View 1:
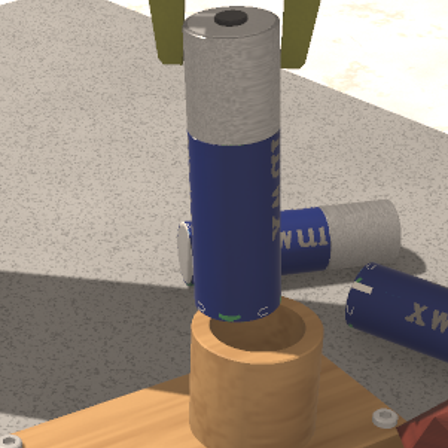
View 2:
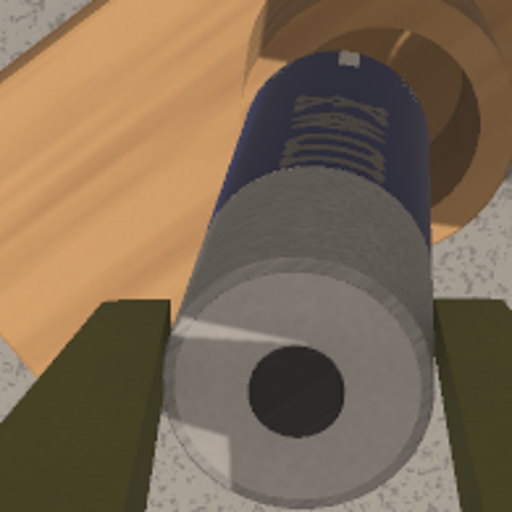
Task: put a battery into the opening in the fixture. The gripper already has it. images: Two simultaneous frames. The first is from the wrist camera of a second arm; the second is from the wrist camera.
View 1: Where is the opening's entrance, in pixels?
(257, 325)

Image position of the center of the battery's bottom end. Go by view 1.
(237, 300)

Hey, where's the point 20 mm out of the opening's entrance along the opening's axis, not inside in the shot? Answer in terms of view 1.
(261, 254)

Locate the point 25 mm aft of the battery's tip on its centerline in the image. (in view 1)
(235, 208)

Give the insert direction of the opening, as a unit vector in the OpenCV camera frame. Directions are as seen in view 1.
[0.01, 0.83, 0.56]

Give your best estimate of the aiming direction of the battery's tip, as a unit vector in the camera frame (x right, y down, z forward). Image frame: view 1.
[0.07, 0.83, 0.55]

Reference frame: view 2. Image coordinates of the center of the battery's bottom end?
(335, 141)

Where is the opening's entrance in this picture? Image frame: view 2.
(378, 127)

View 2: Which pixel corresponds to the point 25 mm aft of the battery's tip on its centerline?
(325, 208)

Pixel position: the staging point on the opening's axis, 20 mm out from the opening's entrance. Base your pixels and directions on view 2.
(386, 177)

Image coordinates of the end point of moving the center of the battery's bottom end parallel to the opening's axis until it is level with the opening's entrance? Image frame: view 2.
(334, 125)

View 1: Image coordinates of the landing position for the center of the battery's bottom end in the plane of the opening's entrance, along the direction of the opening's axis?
(236, 324)

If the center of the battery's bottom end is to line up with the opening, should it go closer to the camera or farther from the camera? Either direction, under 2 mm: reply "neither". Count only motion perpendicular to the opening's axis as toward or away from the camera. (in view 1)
neither

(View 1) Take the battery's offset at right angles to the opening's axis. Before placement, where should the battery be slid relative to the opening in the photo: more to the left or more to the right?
It should be slid more to the right.

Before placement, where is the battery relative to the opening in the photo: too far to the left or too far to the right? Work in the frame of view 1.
It's too far to the left.

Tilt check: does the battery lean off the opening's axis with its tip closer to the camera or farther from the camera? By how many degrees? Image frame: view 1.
0 degrees

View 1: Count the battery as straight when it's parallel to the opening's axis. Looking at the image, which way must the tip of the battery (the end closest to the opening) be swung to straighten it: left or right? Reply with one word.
left

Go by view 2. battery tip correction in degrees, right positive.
-3

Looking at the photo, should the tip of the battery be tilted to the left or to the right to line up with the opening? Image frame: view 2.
To the left.
